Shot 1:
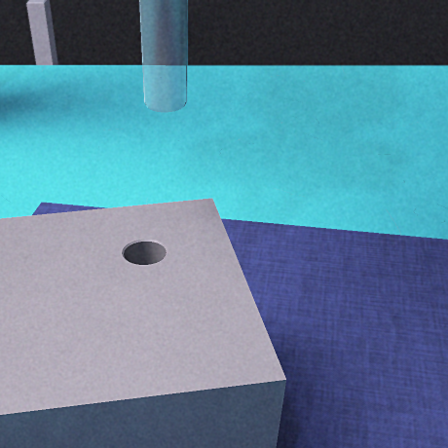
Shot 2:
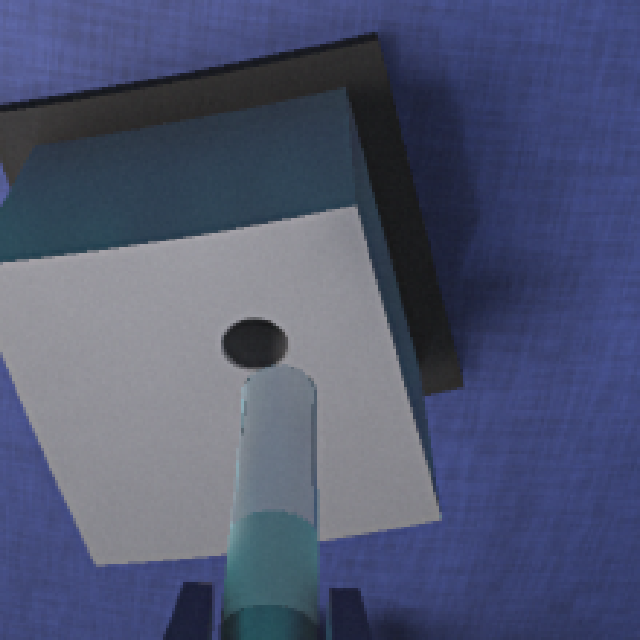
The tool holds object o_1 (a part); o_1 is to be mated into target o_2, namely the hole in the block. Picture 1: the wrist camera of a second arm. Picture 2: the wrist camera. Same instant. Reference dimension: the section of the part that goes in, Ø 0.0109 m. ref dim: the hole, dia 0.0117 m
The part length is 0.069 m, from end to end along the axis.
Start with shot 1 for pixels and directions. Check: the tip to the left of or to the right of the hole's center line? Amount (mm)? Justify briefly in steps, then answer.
Tip at (165, 104), hole at (144, 251)
Gap along the axis ≈ 34.1 mm
Pushed straight in, it lands at (168, 222)
Its miss has a component of 25.0 px right
Scale that way ≈ 3.55 px/mm
Offset = 25.0 / 3.55 = 7.0 mm
So: right, 7.0 mm
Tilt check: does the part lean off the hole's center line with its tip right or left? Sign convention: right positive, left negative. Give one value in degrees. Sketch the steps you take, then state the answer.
Tip at (165, 104)
20 mm back along its center line: (163, 17)
If it were straight, that would be at (163, 17)
The difference has a component of 0.0 px right
At about 4.34 px/mm, that's 0.0 / 4.34 = 0.0 mm
Its back end leans asin(0.0 / 20) = 0° that way
So: 0
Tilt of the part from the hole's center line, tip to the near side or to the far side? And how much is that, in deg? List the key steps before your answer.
Tip at (165, 104)
20 mm back along its center line: (163, 17)
If it were straight, that would be at (163, 17)
The difference has a component of 0.0 px to the near side
At about 1.23 px/mm, that's 0.0 / 1.23 = 0.0 mm
Its back end leans asin(0.0 / 20) = 0° that way
So: 0 deg
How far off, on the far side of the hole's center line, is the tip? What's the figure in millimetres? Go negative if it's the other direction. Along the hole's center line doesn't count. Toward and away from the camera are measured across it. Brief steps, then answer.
Shot 1: tip at (165, 104), hole at (144, 251)
Shot 2: tip at (280, 389), hole at (255, 345)
Let g be the gap along the axis, d the offset away from shot 1's camera, and s the offset to the right in shot 1
s ≈ 7.1 mm
In shot 1 it looks 36.3 mm out along the axis: 0.83 g + 0.55 d - 0.01 s = 36.3
In shot 2 it looks 6.8 mm out along the axis: 0.57 g - 0.8 d - 0.16 s = 6.8
Solving: g = 34.2 mm, d = 14.5 mm
So: +14.5
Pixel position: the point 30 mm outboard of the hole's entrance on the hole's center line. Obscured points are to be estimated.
(138, 146)
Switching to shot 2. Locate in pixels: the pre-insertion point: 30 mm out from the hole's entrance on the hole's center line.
(247, 445)
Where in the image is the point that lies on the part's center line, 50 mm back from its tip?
(269, 628)
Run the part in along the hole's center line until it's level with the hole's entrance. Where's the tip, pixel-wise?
(284, 277)
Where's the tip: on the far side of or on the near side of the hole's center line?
near side
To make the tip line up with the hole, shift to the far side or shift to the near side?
far side
